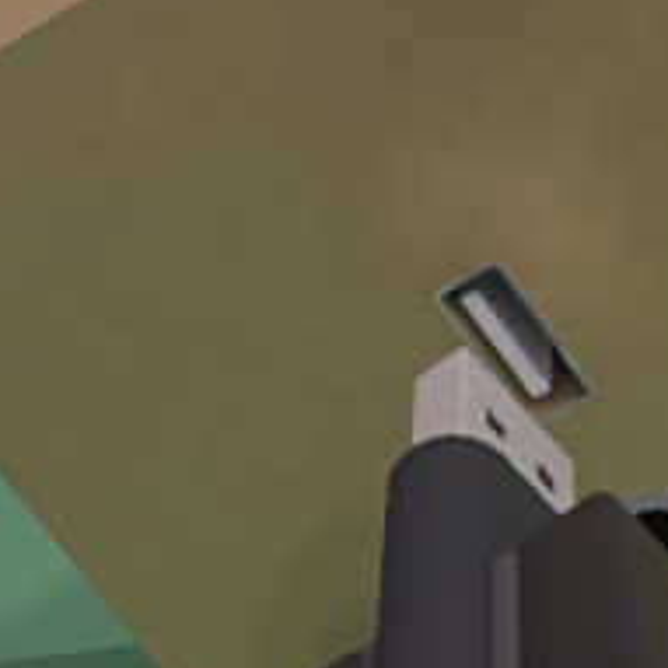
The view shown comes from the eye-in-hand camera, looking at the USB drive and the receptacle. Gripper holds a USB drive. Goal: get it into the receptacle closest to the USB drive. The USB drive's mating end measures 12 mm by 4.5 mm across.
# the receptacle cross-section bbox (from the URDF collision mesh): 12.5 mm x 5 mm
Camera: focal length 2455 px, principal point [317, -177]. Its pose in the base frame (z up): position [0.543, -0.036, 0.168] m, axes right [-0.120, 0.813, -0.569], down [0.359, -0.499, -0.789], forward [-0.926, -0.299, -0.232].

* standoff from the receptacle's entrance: 7.9 mm
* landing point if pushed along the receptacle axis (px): [500, 356]

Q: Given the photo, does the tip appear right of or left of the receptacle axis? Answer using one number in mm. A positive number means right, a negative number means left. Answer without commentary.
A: -1.0
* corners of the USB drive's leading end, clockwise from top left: [413, 378], [464, 343], [574, 461], [523, 495]

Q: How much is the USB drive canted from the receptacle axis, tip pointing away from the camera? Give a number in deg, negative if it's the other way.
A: 1.0
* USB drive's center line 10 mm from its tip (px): [494, 508]

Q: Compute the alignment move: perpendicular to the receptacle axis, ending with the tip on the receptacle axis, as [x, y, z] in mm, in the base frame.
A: [0.0, 1.4, 0.2]

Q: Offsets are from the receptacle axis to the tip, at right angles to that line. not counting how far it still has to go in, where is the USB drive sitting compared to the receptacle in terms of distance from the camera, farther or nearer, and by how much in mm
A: farther, 1.1 mm

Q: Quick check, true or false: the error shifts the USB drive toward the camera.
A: False

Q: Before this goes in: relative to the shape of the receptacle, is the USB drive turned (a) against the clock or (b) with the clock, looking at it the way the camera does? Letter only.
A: a
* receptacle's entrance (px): [515, 345]
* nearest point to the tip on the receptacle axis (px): [509, 409]

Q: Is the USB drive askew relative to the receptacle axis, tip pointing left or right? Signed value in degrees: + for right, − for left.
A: -2.8

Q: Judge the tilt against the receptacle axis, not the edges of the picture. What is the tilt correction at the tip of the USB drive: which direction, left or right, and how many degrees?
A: Right, 2.8°
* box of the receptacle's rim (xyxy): [437, 264, 591, 423]
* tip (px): [494, 420]

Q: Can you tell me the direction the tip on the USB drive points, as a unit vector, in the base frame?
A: [-1.00, -0.05, 0.02]

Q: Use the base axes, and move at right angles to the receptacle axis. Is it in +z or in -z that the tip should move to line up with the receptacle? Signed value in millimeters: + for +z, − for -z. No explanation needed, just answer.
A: 0.2
